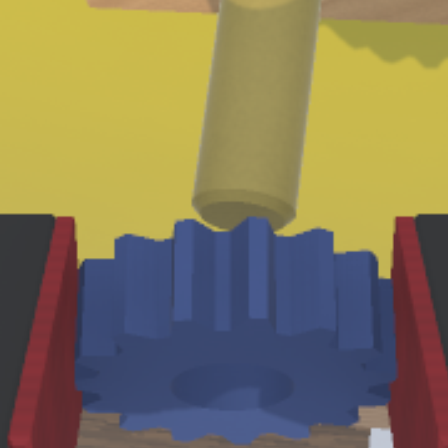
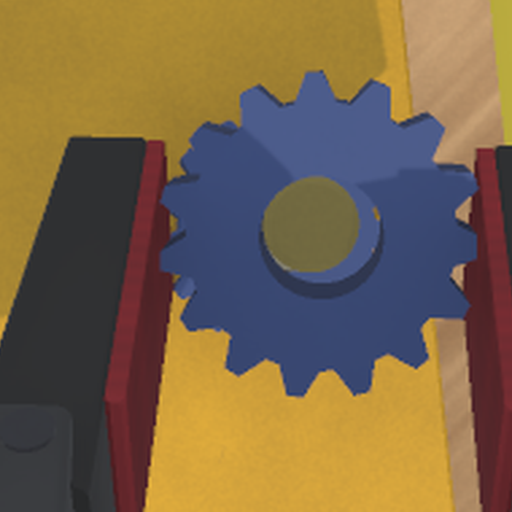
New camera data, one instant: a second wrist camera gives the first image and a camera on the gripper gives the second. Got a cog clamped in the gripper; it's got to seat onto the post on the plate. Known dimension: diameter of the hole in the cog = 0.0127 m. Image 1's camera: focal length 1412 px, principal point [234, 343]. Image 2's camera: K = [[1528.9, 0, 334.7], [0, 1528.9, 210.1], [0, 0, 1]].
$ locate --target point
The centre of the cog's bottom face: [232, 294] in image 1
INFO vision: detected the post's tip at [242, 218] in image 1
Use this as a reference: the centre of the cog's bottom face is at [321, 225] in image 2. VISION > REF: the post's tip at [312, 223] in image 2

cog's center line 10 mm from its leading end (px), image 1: [232, 383]
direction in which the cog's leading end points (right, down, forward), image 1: [0.00, -0.91, 0.41]
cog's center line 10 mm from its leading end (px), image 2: [321, 237]
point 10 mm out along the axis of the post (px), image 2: [323, 222]
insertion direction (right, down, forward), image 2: [-0.13, 0.03, 0.99]
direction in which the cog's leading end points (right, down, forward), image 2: [-0.01, -0.11, 0.99]
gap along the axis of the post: 8.8 mm
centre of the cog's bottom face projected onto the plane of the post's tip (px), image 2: [312, 226]
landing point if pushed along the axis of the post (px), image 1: [242, 217]
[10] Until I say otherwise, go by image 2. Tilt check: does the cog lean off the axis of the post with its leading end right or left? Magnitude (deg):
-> right, 7.2°
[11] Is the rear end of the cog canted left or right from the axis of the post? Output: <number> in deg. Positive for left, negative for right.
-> 7.2
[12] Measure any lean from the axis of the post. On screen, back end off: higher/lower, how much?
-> Lower, 7.9°
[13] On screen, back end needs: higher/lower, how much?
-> Higher, 7.9°
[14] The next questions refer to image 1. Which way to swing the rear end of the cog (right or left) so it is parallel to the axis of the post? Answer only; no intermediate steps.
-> left
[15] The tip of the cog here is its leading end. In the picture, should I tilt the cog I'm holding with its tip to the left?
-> No
